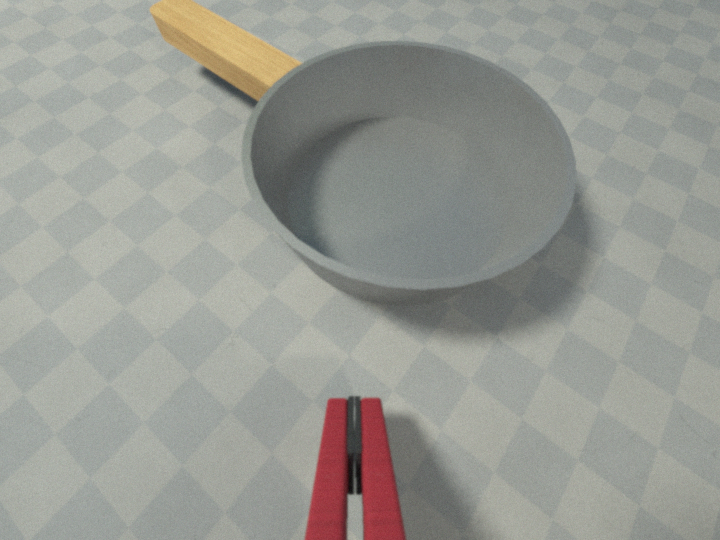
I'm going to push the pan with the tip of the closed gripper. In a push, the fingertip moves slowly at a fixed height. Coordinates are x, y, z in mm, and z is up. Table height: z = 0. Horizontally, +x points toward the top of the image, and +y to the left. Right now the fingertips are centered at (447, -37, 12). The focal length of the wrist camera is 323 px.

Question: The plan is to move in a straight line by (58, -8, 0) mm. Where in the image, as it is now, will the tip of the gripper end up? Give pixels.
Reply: (374, 261)

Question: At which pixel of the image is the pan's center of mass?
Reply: (385, 171)

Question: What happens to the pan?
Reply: It slides along with almost no turn.

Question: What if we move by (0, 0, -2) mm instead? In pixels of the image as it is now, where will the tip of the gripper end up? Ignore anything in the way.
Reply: (354, 415)
